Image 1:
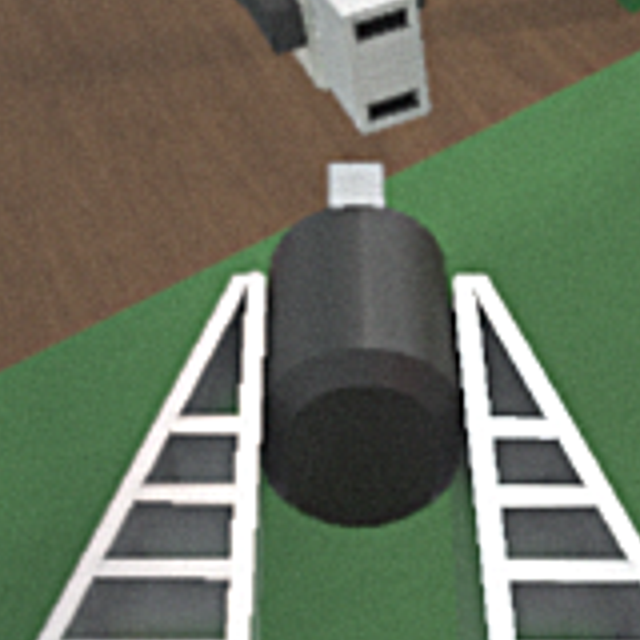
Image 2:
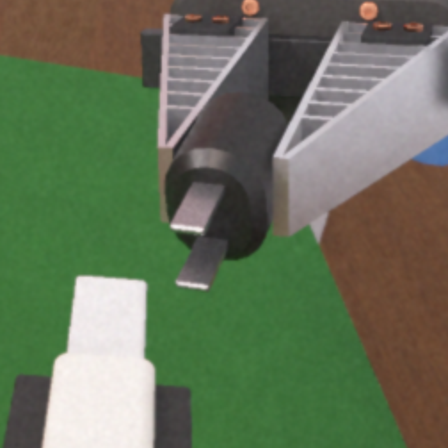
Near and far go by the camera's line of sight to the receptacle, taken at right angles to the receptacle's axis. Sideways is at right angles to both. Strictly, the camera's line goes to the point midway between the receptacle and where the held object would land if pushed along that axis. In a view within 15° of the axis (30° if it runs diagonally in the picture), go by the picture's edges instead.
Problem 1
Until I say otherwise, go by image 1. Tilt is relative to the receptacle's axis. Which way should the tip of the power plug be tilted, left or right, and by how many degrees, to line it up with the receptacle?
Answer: Left, 16 degrees
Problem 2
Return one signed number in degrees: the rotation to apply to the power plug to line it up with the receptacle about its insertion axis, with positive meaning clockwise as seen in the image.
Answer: -10
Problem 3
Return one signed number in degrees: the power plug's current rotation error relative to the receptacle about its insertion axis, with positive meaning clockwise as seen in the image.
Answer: 10
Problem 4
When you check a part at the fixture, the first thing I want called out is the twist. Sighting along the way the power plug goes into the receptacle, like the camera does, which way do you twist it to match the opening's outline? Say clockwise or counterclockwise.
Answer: counterclockwise
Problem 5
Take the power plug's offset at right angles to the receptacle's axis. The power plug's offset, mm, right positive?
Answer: -15 mm
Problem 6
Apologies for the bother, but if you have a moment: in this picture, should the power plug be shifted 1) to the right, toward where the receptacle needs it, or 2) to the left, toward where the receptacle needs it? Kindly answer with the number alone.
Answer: 1
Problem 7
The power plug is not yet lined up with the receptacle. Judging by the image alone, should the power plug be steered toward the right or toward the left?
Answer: Toward the right
